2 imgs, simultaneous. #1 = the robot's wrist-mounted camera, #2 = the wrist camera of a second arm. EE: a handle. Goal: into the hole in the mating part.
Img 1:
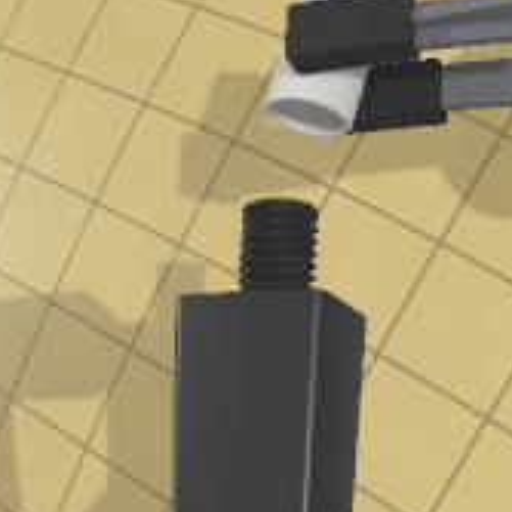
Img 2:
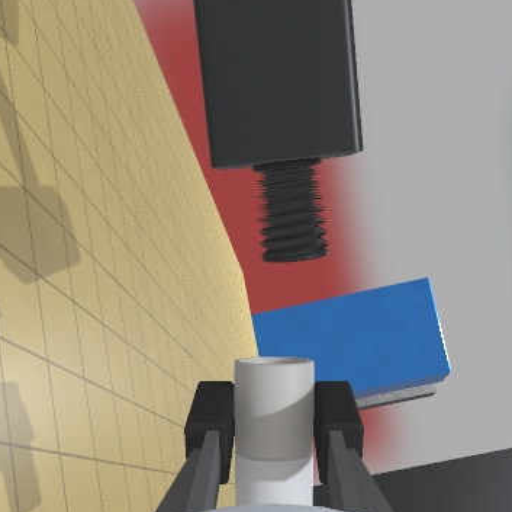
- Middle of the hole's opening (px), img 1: [307, 118]
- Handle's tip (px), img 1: [281, 208]
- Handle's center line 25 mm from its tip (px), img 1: [274, 327]
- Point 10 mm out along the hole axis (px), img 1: [295, 158]
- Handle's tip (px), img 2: [295, 257]
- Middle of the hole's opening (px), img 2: [274, 360]
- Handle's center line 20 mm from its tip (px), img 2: [286, 164]
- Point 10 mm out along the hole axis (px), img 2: [274, 318]
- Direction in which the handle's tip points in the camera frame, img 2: [0.11, 0.94, 0.34]
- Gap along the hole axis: 23.7 mm
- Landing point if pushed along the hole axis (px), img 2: [294, 361]
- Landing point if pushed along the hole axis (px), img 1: [310, 108]

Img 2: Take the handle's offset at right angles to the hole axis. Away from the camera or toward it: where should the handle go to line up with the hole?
Away from it

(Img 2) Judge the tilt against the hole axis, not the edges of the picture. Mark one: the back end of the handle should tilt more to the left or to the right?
right

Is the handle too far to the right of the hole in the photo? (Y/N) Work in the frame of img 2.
Y

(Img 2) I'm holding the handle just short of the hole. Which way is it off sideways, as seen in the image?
Right.

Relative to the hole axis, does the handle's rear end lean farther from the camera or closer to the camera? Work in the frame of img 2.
Closer
